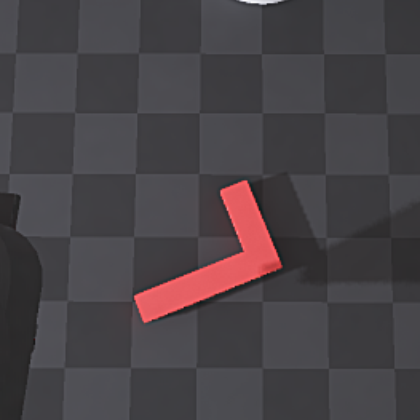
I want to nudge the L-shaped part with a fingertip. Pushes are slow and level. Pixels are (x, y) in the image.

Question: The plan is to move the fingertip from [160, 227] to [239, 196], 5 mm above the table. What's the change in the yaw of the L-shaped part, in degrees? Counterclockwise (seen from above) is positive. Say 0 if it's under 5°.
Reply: -18

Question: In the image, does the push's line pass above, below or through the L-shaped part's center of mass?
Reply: Above it
